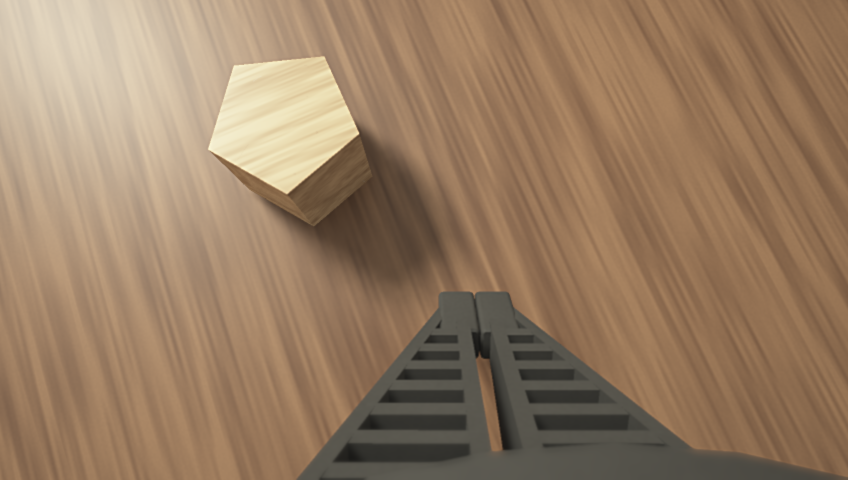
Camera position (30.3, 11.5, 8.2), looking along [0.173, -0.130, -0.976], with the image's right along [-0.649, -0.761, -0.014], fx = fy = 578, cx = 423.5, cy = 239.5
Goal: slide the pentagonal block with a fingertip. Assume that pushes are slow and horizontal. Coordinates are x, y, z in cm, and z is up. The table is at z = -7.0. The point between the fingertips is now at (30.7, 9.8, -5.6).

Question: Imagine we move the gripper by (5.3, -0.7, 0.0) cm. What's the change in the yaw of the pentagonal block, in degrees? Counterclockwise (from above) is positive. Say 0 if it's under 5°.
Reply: 29

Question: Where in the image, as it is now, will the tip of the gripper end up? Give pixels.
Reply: (359, 128)

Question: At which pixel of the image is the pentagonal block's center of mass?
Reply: (297, 143)
